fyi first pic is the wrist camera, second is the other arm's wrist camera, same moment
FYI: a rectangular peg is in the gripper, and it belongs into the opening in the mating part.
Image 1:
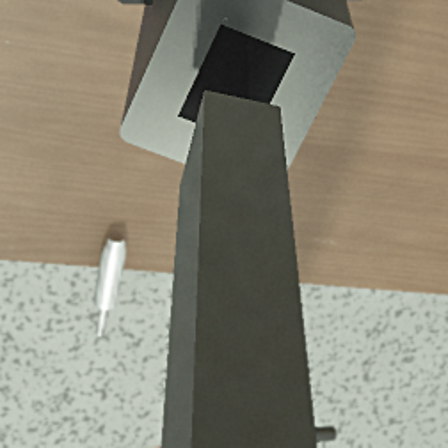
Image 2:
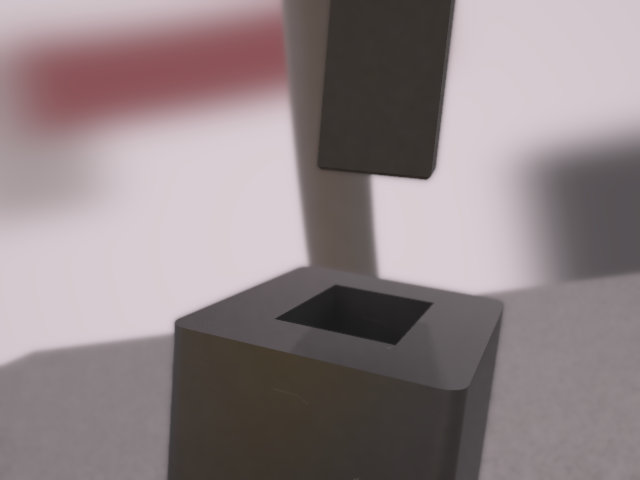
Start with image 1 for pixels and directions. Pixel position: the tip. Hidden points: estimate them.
(229, 145)
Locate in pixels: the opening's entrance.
(235, 85)
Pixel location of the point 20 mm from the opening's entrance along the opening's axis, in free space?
(236, 181)
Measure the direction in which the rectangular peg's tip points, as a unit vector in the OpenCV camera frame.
[-0.01, -0.37, 0.93]
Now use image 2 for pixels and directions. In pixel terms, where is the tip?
(382, 170)
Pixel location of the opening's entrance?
(360, 310)
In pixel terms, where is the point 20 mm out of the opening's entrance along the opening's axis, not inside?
(389, 31)
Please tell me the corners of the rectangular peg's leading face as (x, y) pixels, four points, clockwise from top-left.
(316, 169), (344, 162), (436, 171), (430, 181)
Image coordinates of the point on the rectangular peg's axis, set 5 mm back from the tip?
(388, 101)
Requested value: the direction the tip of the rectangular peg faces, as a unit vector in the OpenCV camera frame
[-0.08, 0.98, 0.18]
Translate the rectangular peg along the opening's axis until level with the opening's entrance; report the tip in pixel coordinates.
(367, 304)
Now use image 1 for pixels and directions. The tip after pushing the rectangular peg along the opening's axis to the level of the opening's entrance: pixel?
(229, 98)
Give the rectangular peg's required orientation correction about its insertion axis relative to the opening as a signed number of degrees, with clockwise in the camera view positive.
10°
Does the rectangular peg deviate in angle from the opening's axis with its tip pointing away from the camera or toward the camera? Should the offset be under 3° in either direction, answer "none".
none
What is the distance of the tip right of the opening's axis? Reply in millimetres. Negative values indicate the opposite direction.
-1
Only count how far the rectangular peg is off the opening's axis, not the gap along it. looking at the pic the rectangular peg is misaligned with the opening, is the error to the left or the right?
to the left
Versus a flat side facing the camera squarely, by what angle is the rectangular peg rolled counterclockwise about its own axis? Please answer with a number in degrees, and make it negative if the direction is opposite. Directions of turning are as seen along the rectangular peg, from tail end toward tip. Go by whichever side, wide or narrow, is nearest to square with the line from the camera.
-14
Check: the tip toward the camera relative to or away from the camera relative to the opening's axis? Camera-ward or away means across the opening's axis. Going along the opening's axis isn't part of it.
away
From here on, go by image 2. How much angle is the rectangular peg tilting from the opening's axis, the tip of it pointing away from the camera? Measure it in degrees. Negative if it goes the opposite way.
1
